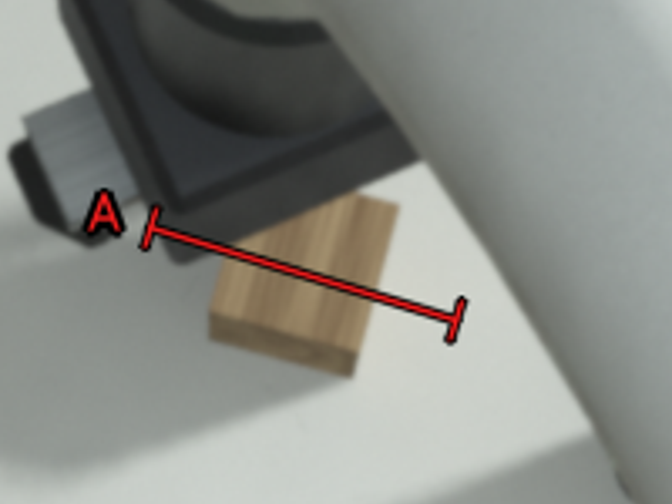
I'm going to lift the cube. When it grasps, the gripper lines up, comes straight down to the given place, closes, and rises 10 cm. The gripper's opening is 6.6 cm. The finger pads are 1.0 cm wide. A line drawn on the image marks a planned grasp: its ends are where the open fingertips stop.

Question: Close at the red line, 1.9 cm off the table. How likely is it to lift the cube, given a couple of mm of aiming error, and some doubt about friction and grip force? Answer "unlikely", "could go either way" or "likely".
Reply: likely
